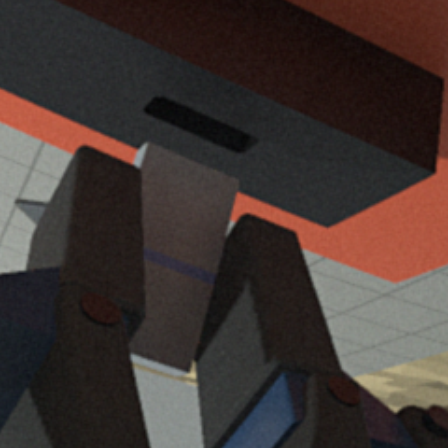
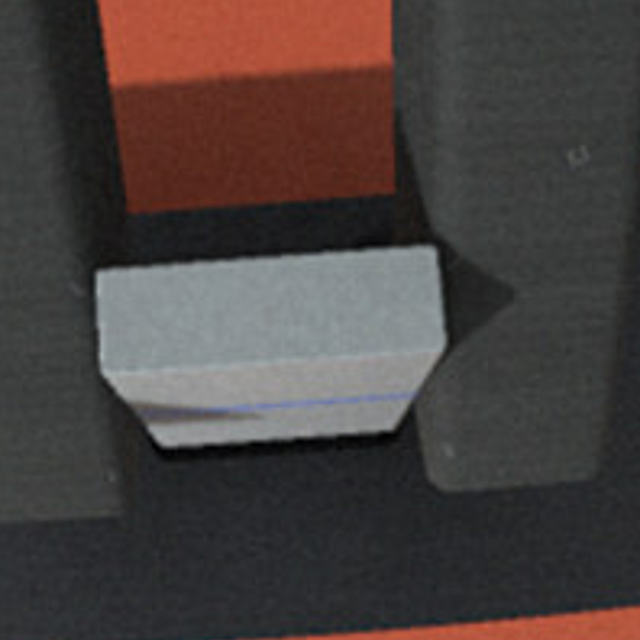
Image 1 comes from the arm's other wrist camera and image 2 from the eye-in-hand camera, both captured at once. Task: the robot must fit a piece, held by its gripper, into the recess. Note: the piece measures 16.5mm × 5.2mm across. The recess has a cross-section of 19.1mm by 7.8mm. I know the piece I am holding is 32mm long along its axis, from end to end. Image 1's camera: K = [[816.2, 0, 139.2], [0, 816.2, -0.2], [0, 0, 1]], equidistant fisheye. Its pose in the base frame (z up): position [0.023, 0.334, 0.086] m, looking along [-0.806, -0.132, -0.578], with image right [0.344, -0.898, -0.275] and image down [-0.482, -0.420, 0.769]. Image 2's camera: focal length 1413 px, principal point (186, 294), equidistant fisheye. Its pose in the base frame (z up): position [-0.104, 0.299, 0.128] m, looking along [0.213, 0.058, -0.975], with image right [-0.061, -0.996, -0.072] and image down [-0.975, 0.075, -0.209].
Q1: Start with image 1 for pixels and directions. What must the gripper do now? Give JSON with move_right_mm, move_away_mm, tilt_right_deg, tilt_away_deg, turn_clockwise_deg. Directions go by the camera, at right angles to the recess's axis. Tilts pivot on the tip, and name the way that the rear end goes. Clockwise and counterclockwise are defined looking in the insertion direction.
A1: {"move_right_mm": 0.1, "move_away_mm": -0.8, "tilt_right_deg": 0, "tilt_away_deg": 0, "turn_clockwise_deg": 0}
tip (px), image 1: (188, 166)
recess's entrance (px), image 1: (200, 125)
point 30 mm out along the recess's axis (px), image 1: (151, 296)
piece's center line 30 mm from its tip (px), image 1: (137, 343)
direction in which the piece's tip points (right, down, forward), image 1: [0.27, -0.77, 0.58]
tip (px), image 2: (275, 401)
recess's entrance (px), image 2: (274, 404)
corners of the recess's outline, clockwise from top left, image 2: (146, 362), (395, 344), (404, 445), (151, 464)
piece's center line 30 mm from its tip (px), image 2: (271, 319)
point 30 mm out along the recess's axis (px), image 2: (268, 331)
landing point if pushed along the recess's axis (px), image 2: (276, 414)
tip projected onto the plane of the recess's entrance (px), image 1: (199, 127)

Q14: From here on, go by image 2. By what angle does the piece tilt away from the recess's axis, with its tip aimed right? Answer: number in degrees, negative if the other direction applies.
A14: 0

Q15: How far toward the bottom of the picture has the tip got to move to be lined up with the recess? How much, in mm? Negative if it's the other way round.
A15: -0.8

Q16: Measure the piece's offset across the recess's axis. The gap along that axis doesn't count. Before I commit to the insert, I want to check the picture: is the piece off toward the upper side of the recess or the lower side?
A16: It's off toward the lower side in the picture.
